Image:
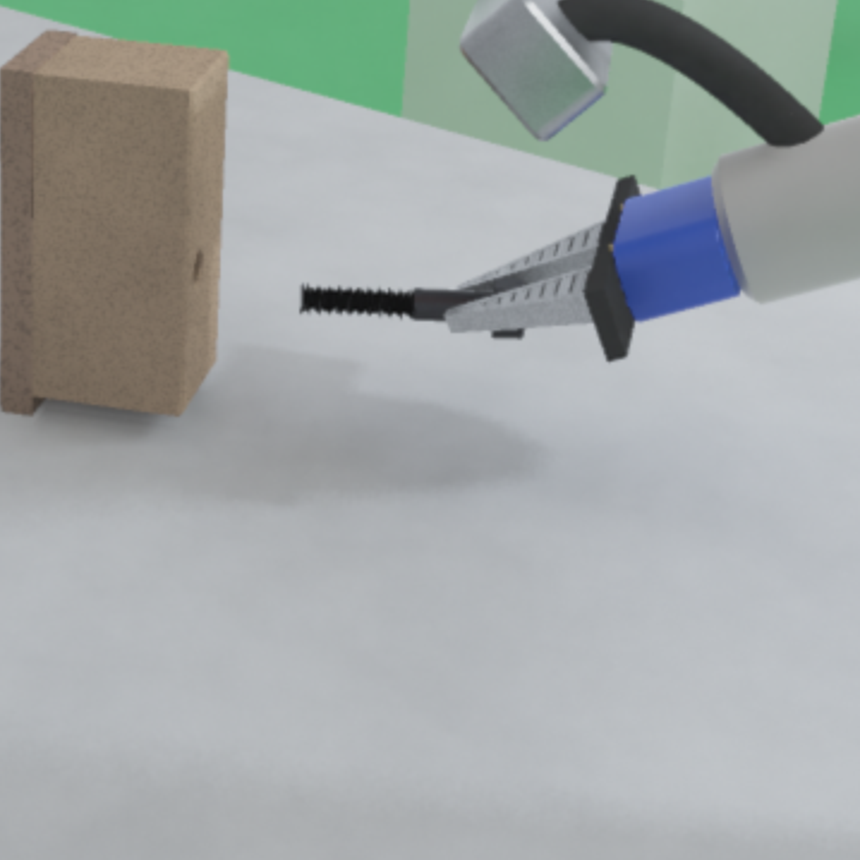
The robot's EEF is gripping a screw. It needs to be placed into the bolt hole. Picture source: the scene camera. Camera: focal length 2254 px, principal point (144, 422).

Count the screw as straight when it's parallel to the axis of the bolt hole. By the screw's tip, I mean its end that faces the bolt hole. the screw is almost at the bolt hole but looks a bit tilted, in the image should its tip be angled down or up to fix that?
its tip should be angled up.
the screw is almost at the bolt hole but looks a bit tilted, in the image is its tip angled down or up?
its tip is angled down.
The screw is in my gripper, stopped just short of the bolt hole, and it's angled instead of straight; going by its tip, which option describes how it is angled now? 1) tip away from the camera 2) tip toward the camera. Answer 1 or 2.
2
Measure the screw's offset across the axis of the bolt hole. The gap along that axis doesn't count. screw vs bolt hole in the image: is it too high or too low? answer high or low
low
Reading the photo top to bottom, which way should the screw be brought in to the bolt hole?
Toward the top
